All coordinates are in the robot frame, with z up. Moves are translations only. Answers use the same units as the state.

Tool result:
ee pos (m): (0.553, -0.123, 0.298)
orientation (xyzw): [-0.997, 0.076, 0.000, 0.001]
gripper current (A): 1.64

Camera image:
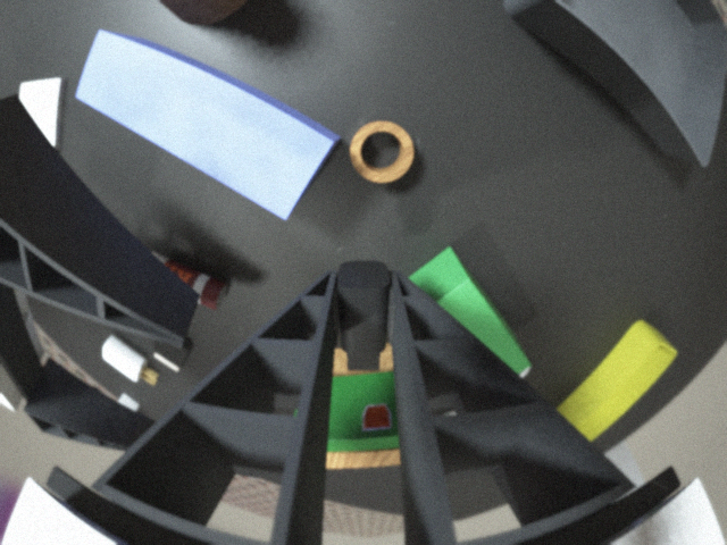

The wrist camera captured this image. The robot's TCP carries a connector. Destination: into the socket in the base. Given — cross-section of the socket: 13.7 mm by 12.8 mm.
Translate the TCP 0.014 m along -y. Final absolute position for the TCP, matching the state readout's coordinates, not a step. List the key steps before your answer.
Now at (0.553, -0.123, 0.298)
Move by (0.000, -0.014, 0.000)
x: 0.553 + 0.000 = 0.553
y: -0.123 - 0.014 = -0.137
z: 0.298 + 0.000 = 0.298
Answer: (0.553, -0.137, 0.298)
